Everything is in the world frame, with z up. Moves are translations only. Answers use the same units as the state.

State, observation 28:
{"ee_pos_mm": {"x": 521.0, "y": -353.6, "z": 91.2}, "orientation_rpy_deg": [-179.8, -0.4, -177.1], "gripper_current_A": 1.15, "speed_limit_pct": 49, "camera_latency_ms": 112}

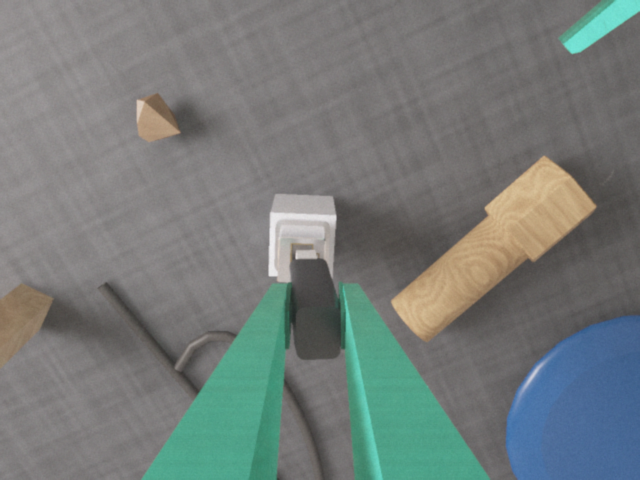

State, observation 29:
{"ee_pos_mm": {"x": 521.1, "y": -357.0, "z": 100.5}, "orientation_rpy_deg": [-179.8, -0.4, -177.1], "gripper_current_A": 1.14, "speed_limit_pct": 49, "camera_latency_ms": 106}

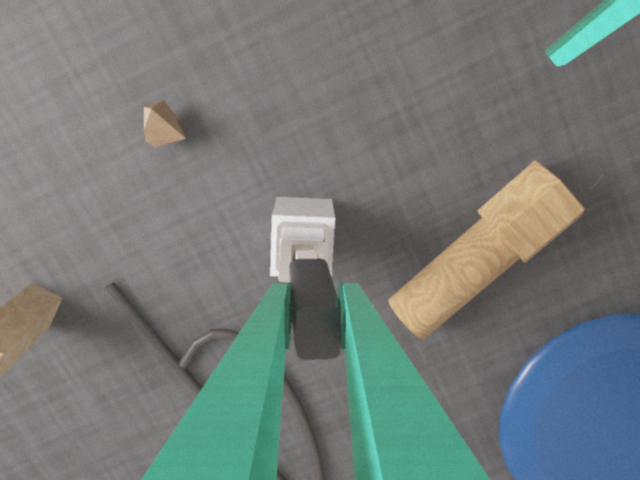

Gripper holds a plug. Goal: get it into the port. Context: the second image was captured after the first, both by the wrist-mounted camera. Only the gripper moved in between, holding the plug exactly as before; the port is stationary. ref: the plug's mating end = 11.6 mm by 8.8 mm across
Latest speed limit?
49%

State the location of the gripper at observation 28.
{"x": 521.0, "y": -353.6, "z": 91.2}

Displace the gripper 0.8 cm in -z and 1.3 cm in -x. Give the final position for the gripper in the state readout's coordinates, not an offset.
{"x": 508.1, "y": -357.0, "z": 92.5}
